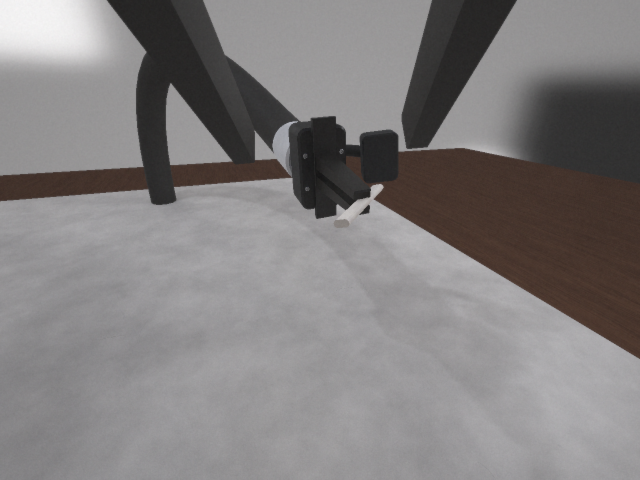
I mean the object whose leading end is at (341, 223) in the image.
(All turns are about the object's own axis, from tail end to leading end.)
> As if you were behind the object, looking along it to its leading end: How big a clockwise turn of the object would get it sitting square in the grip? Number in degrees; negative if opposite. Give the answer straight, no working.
-16
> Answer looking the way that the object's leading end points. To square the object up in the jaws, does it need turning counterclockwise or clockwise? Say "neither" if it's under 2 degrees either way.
Counterclockwise
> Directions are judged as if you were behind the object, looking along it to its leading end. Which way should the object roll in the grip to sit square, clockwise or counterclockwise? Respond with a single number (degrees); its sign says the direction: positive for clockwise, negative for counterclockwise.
-16
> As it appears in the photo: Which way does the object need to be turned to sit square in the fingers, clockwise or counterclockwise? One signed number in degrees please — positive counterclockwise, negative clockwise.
-16
